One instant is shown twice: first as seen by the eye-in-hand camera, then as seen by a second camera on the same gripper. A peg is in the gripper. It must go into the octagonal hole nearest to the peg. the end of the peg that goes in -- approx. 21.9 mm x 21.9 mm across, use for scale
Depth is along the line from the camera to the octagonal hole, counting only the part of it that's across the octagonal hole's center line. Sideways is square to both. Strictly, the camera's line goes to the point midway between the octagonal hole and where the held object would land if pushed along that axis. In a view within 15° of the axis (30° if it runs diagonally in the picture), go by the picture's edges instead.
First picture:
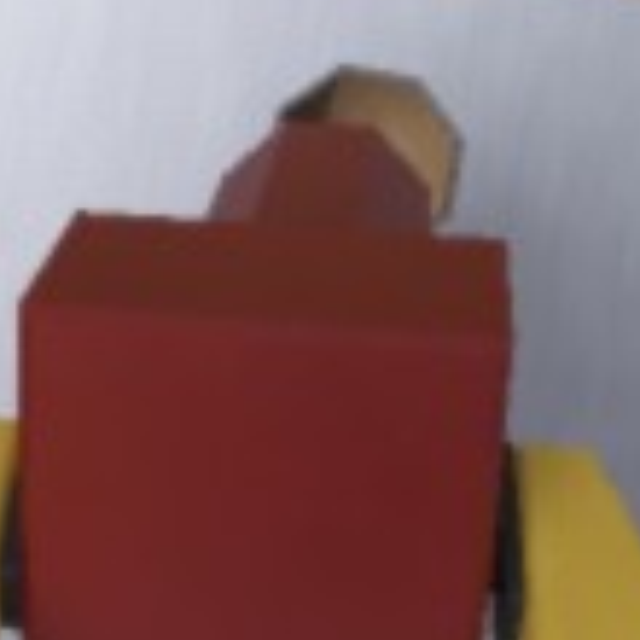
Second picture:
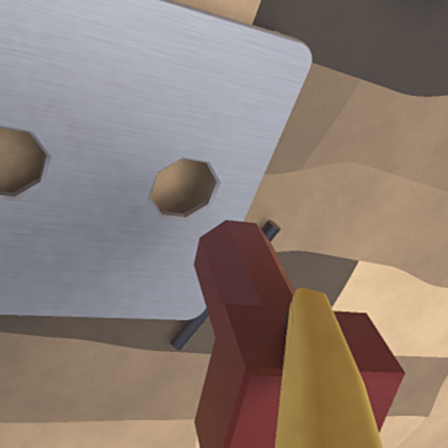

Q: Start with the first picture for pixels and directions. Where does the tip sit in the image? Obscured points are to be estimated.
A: (324, 223)
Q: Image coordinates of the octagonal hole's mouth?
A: (364, 164)
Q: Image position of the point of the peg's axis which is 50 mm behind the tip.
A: (282, 416)
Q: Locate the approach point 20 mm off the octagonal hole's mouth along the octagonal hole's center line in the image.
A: (373, 179)
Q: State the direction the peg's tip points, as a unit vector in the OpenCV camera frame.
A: [0.14, -0.25, 0.96]
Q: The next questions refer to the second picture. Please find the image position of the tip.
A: (232, 254)
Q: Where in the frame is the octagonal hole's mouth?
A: (184, 190)
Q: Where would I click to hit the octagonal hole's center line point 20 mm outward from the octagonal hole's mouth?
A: (204, 222)
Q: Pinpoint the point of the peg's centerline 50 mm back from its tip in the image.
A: (277, 364)
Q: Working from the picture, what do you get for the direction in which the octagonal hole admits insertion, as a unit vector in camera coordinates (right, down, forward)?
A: [-0.38, -0.59, 0.71]
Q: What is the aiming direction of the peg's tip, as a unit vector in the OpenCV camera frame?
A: [-0.22, -0.51, 0.83]
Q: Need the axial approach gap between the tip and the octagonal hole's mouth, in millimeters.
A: 47 mm
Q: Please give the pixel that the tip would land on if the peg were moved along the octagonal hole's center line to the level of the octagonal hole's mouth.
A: (182, 173)
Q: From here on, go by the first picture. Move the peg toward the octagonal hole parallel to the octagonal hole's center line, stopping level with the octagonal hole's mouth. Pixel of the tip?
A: (312, 178)
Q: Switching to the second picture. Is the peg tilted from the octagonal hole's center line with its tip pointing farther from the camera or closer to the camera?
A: farther
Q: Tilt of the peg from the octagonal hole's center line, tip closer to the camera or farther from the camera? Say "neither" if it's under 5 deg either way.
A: farther
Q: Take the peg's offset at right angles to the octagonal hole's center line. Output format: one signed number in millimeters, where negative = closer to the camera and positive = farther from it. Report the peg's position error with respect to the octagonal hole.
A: -7
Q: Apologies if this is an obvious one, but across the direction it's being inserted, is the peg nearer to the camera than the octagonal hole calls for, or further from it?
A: nearer
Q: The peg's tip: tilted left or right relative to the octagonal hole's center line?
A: right
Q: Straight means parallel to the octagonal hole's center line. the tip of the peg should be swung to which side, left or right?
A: left
